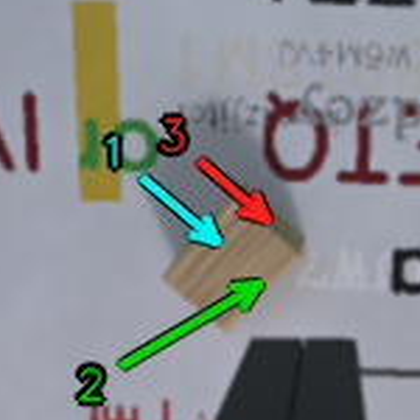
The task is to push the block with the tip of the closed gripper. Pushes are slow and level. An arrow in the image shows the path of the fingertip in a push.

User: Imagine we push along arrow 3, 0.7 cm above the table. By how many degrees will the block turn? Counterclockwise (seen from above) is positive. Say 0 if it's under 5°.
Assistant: -48
